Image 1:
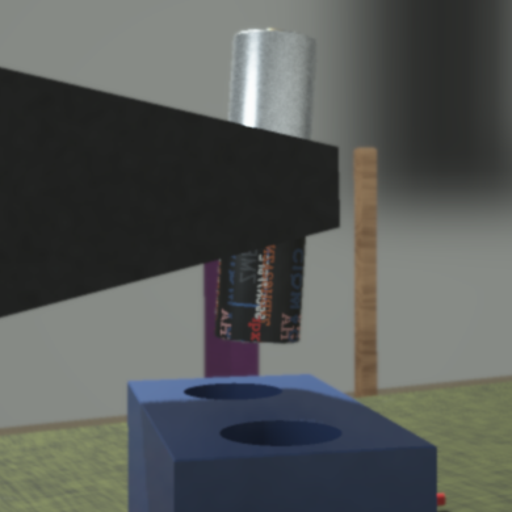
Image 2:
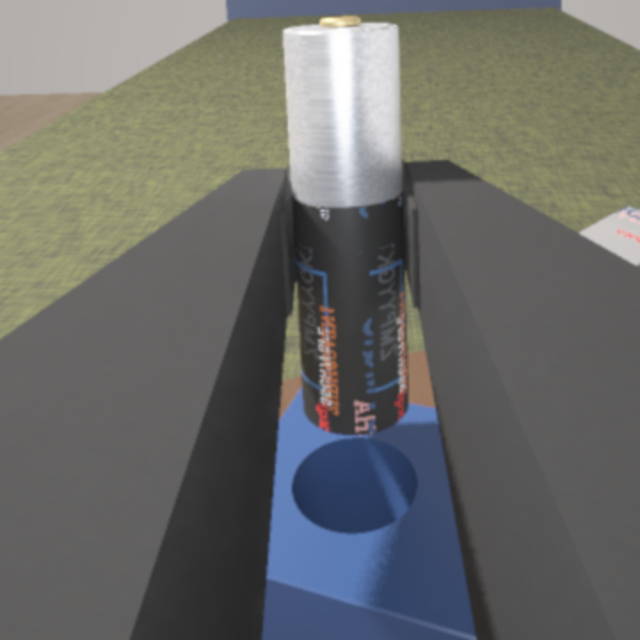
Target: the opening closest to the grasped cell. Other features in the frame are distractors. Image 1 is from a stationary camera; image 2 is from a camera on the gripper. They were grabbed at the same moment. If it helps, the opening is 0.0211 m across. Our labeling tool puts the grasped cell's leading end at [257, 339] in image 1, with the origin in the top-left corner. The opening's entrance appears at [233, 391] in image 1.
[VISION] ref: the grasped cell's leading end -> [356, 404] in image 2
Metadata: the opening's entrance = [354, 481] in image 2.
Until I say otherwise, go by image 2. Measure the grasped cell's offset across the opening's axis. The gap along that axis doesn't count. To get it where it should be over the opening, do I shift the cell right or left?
left

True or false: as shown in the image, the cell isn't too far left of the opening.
True

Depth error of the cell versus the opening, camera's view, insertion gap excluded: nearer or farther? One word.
farther

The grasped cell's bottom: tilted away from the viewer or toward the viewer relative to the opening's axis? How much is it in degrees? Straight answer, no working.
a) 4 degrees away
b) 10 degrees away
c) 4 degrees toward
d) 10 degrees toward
c

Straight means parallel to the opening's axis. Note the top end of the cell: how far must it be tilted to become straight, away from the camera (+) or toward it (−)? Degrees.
-4°

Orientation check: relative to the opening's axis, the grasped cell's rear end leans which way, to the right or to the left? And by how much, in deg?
0 degrees
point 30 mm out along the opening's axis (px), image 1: [232, 249]
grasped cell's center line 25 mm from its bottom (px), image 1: [264, 223]
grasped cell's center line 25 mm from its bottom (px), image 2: [350, 266]
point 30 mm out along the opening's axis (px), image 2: [346, 320]
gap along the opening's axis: 10.6 mm
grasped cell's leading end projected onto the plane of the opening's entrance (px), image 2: [358, 457]
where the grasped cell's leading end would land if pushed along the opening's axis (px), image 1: [257, 389]

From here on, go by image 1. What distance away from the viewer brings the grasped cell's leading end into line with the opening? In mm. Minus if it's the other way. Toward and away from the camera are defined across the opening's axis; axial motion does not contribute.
-2.3

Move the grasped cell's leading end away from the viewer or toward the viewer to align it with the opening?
toward
